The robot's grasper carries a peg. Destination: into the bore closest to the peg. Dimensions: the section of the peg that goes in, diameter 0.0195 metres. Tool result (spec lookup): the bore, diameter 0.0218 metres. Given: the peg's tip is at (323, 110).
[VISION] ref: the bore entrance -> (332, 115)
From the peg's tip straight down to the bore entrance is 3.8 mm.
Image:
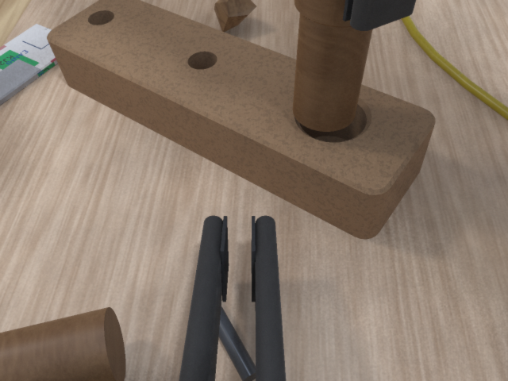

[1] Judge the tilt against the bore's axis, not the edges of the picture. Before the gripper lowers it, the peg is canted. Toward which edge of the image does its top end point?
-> Right
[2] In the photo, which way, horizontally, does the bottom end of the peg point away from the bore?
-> Left
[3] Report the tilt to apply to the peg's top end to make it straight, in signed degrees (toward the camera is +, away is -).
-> +3°
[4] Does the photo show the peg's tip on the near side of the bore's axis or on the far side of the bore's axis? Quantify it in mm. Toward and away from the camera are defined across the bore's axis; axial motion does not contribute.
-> 2 mm to the near side
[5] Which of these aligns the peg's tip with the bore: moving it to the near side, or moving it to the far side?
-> far side
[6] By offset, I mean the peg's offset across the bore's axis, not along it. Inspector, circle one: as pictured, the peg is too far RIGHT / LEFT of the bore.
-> Left
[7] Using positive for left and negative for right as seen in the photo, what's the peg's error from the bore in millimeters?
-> +3 mm
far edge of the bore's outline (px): (334, 92)
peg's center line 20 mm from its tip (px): (331, 55)
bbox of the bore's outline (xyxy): [298, 92, 367, 139]
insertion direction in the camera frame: [0.06, 0.62, 0.78]
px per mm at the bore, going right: 3.1
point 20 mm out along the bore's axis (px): (337, 63)
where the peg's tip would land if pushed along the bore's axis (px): (323, 119)
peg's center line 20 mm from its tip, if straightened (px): (327, 57)
